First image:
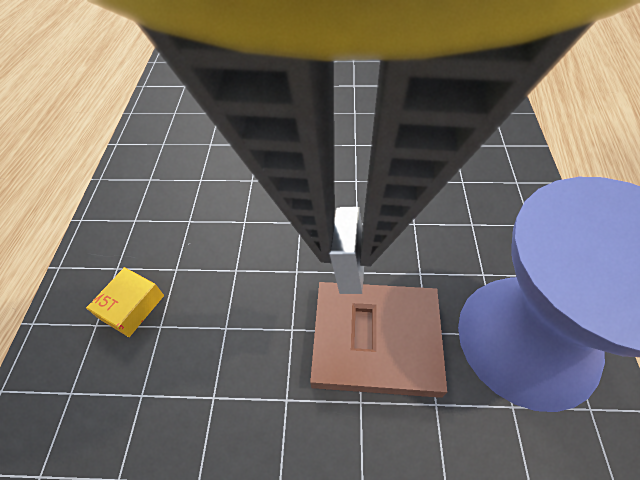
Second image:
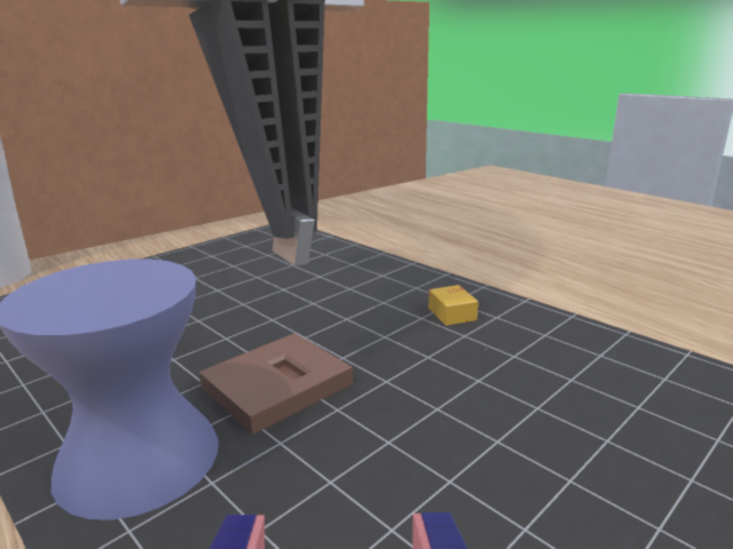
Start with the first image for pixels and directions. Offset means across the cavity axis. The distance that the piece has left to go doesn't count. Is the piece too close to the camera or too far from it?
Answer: Too close
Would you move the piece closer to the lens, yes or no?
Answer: No
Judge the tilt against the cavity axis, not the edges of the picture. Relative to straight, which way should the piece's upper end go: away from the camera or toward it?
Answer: Its upper end should go toward the camera.
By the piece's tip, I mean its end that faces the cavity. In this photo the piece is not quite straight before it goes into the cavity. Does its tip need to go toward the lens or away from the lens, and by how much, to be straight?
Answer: Away from the lens, 6°
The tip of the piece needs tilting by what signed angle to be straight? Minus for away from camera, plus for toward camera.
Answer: -6°
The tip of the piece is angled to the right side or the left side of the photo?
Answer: It is angled to the right side.
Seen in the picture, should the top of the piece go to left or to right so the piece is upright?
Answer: right
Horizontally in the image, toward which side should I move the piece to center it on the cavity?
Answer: The right.
